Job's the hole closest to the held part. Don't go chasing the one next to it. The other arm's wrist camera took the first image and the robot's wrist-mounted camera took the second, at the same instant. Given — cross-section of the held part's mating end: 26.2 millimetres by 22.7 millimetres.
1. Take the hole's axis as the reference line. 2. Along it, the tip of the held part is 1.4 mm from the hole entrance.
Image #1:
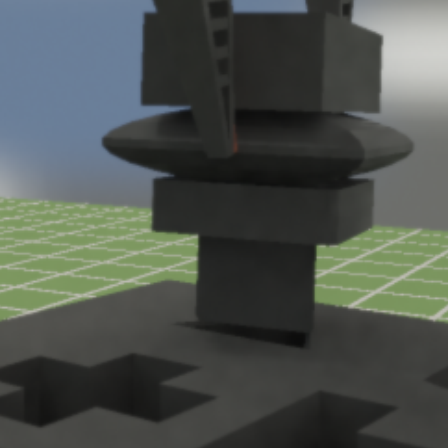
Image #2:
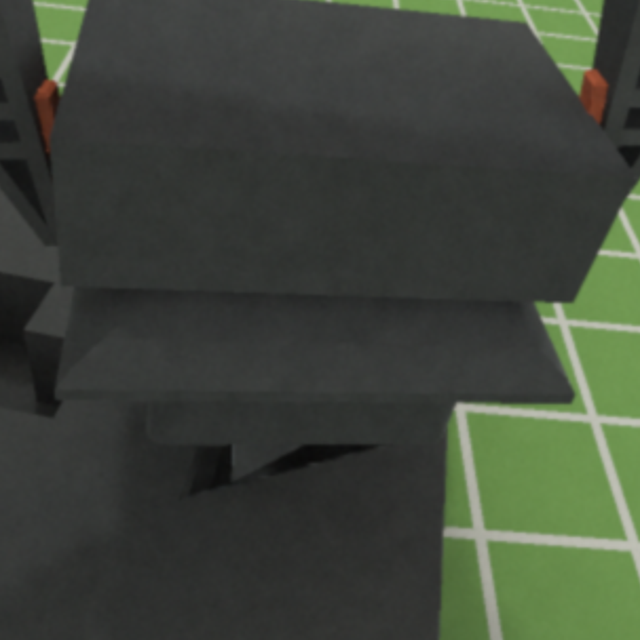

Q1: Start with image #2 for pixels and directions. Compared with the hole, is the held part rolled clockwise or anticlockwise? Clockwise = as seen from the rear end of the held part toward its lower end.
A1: anticlockwise
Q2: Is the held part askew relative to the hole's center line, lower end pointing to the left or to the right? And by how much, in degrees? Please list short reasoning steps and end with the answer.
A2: Lower end at [274, 415]
50 mm back along its center line: [320, 170]
If it were straight, that would be at [306, 166]
The difference has a component of 14.5 px to the right
At about 7.93 px/mm, that's 14.5 / 7.93 = 1.8 mm
Its rear end leans asin(1.8 / 50) = 2° that way, so its lower end points to the left
Final answer: left, 2°
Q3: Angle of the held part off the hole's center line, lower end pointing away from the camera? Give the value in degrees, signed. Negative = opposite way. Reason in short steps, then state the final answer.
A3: If it were straight, the held part would be seen about 38° from end-on
It's seen about 38° from end-on
Its rear end leans 38 - 38 = 0°
Final answer: 0
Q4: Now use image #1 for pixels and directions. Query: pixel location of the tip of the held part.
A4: [263, 320]
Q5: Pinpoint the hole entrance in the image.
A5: [262, 326]
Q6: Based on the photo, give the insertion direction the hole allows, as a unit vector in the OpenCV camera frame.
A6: [-0.01, 1.00, 0.05]
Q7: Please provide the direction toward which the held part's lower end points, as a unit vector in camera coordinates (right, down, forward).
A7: [-0.03, 1.00, 0.03]
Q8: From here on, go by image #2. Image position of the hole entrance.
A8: [271, 419]
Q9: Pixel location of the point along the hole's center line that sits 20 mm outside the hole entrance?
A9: [281, 337]
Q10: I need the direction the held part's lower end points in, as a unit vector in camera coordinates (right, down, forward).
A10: [-0.16, 0.76, 0.63]
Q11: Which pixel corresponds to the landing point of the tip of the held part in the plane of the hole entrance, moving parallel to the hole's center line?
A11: [273, 420]
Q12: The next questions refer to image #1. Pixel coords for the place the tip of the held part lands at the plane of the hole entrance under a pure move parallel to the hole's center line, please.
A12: [263, 326]
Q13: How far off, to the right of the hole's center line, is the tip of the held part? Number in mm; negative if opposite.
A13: 0.2
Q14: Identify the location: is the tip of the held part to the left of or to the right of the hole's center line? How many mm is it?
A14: right, 0.2 mm
